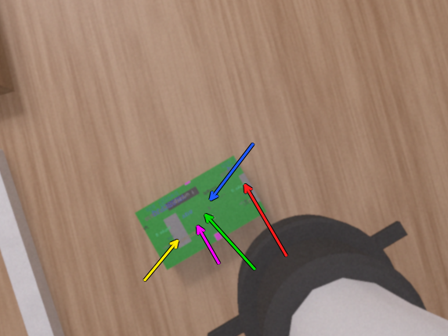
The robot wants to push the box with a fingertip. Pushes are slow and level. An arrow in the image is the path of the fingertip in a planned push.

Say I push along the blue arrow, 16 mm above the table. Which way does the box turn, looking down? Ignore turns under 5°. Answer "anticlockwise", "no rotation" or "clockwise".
no rotation
